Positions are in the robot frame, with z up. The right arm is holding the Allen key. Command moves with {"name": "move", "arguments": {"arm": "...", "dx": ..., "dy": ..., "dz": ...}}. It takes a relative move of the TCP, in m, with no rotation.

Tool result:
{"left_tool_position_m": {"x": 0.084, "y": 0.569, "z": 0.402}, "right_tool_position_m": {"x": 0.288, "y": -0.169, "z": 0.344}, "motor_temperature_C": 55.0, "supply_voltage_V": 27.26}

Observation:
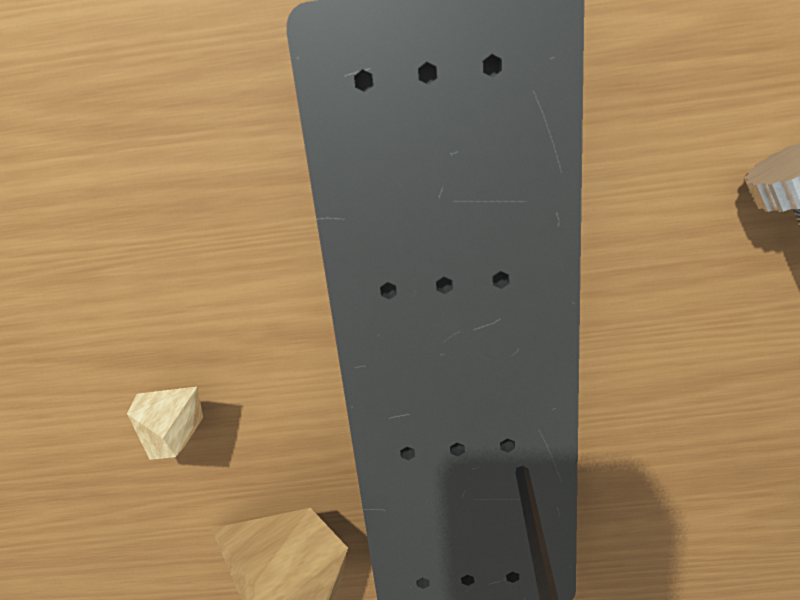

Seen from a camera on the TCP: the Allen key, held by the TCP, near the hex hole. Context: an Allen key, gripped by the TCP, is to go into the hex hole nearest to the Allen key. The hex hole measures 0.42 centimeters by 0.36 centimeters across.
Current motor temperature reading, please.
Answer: 55.0 C
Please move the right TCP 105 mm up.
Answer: {"name": "move", "arguments": {"arm": "right", "dx": 0.000, "dy": 0.000, "dz": 0.105}}
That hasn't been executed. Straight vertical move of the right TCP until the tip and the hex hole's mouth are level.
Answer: {"name": "move", "arguments": {"arm": "right", "dx": 0.000, "dy": 0.000, "dz": -0.008}}
